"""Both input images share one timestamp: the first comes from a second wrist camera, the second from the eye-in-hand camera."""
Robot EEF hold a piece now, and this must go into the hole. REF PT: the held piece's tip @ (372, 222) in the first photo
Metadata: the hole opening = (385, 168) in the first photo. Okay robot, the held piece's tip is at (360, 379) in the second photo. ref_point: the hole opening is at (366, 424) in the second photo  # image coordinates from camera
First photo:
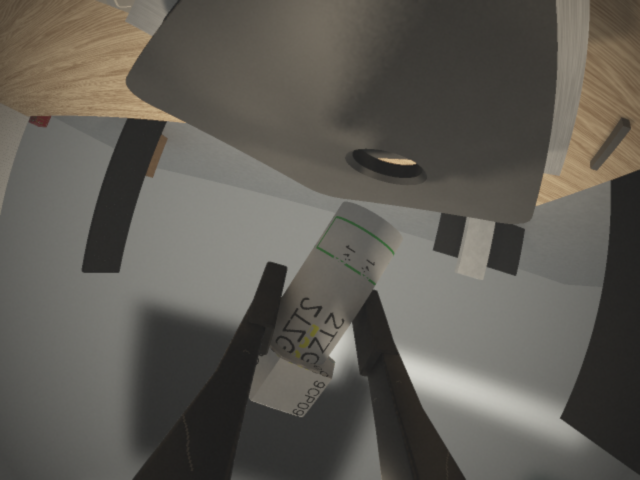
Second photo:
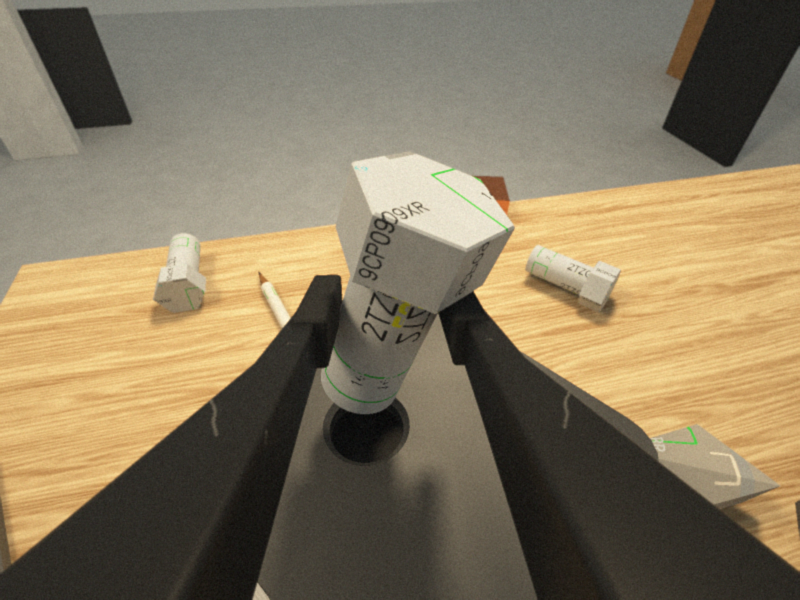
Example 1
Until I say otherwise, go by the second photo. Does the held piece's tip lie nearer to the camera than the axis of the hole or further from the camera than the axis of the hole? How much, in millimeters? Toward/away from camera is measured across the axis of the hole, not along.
Further, 5 mm
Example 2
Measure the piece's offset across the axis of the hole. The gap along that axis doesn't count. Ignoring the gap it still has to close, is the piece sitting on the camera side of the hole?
No
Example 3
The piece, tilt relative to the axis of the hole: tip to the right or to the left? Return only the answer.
Left
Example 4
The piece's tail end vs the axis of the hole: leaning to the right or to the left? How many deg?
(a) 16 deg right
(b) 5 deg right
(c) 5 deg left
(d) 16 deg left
a
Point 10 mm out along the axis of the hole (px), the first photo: (378, 196)
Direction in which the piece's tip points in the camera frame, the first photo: [0.54, -0.84, 0.07]
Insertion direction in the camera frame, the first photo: [0.28, -0.96, 0.05]
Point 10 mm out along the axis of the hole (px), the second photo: (365, 407)
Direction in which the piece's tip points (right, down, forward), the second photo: [-0.29, 0.71, 0.64]
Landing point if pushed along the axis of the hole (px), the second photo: (362, 412)
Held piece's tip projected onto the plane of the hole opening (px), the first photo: (384, 173)
